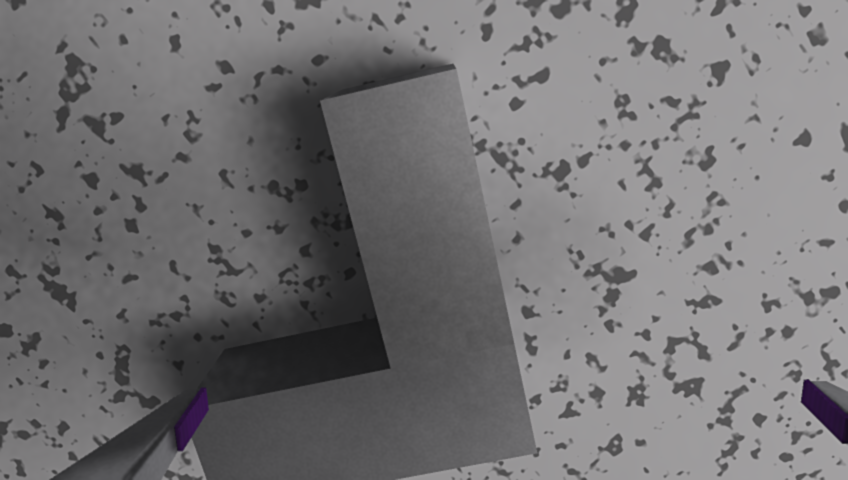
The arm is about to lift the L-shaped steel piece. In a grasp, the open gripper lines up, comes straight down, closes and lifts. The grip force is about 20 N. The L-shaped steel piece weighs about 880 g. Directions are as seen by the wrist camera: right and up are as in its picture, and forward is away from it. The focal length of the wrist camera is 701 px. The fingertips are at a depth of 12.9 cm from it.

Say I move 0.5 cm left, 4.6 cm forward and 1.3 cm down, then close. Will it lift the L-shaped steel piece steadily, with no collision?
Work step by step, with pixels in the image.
Open fingertips: (243, 409) and (679, 404)
Their height above the table: 1.1 cm
Way in: a finger hits the L-shaped steel piece at (216, 463).
Answer: No.

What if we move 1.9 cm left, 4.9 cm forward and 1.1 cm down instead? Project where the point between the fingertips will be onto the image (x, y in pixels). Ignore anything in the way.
(404, 395)

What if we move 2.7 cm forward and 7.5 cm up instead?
(487, 30)

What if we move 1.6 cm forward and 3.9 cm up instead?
(492, 187)
